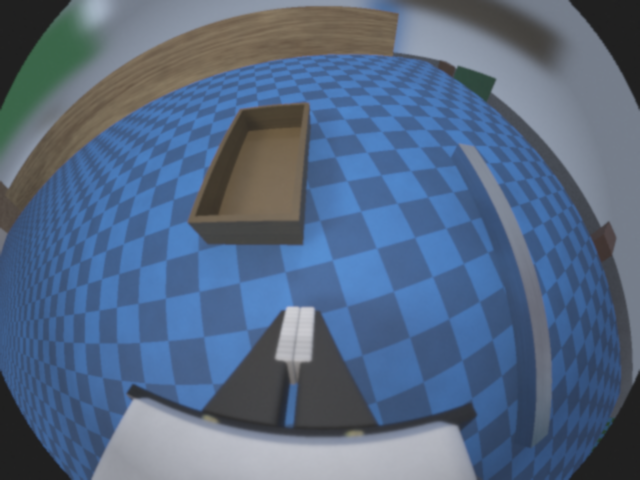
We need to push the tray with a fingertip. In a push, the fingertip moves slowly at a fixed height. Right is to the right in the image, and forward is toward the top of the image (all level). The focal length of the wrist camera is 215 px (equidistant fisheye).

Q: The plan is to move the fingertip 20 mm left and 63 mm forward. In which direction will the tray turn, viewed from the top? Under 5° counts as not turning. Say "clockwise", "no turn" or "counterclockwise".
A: no turn
